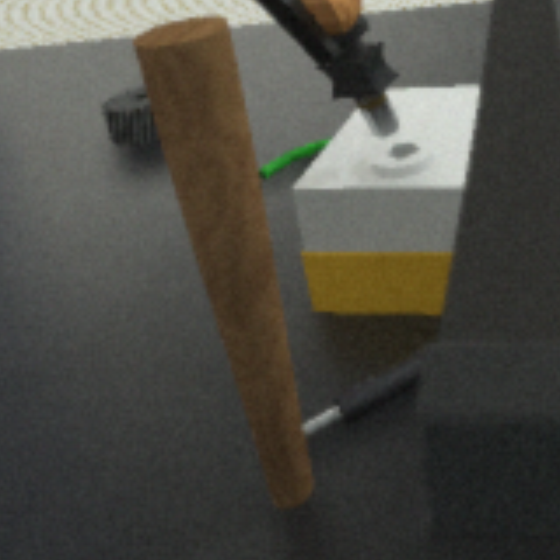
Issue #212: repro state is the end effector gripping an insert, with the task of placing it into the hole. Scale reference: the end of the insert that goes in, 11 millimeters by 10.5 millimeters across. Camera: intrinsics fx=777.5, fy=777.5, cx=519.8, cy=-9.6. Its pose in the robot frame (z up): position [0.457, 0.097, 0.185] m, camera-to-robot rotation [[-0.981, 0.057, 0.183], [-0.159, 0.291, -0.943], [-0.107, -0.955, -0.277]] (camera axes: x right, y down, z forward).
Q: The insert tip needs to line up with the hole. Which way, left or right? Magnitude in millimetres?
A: Right, 3.7 mm
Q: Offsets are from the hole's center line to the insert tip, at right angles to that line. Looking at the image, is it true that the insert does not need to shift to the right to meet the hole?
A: No
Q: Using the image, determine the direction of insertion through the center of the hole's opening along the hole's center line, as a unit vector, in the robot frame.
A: [0.00, 0.00, -1.00]
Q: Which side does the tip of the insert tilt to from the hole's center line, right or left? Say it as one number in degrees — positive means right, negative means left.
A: 16
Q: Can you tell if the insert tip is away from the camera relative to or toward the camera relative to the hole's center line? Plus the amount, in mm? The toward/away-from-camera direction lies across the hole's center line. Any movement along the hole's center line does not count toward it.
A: Unclear from this view: probably between 8.0 mm toward and 4.0 mm away. A closer look or another angle would help.
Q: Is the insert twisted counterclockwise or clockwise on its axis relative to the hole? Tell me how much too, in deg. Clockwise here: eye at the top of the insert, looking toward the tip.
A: Can't tell exactly from this view: somewhere between 39° clockwise and 14° counterclockwise. I'd look again from closer, or from another side.
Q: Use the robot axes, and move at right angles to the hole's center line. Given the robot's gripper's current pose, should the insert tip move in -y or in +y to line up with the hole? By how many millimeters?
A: Hard to tell from this view: somewhere between 2.0 mm -y and 7.0 mm +y. I'd look again from closer, or from another side.
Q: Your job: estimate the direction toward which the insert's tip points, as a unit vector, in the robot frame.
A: [-0.24, -0.13, -0.96]
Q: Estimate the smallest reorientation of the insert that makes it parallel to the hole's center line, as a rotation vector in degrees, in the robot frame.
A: [8, -14, 0]
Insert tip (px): [388, 130]
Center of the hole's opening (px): [402, 150]
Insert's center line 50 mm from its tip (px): [327, 12]
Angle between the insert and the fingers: 21°
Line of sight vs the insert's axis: 64°
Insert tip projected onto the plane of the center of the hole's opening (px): [391, 150]
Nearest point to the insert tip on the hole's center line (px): [398, 130]
